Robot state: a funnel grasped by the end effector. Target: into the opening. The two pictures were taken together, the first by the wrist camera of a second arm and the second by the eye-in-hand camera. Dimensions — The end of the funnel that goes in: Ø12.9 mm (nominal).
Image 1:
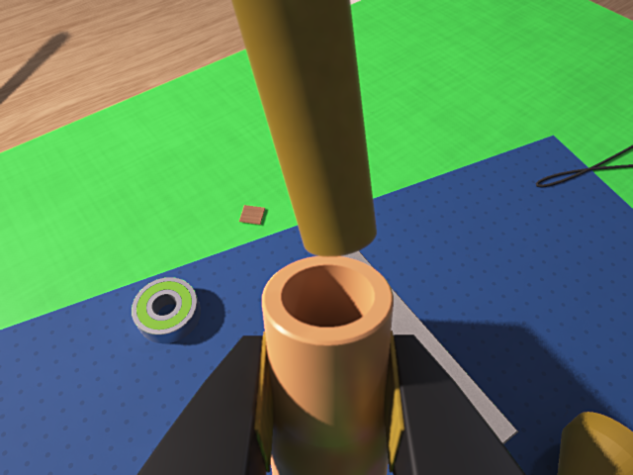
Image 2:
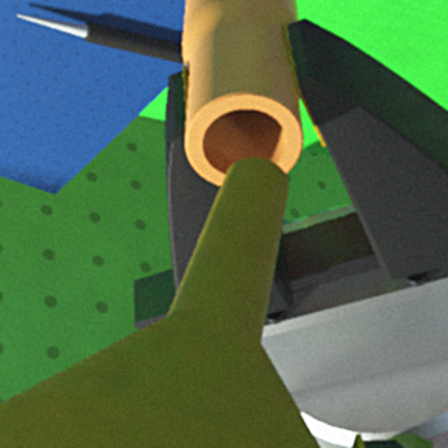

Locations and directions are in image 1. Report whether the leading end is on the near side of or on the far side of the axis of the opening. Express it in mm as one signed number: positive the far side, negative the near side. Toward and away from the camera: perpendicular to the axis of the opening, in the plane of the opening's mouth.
-0.5

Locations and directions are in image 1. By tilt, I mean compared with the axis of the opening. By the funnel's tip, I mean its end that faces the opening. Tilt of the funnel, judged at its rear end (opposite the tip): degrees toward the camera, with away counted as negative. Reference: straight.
-5°

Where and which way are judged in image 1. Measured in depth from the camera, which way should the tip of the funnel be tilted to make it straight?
Away from the camera

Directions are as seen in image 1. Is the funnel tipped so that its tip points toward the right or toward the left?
Its tip points toward the right.
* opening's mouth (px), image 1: (327, 293)
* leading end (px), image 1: (339, 236)
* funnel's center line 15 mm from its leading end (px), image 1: (318, 133)
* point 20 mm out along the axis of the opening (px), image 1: (326, 177)
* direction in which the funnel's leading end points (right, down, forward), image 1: [0.20, 0.85, 0.48]
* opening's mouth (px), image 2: (243, 144)
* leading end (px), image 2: (256, 183)
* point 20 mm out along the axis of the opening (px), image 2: (245, 221)
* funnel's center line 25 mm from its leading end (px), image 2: (225, 291)
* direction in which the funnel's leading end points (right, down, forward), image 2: [0.29, -0.68, 0.67]
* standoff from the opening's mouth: 11.1 mm
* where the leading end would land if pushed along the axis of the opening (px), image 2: (255, 143)
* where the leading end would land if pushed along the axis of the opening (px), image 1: (339, 296)
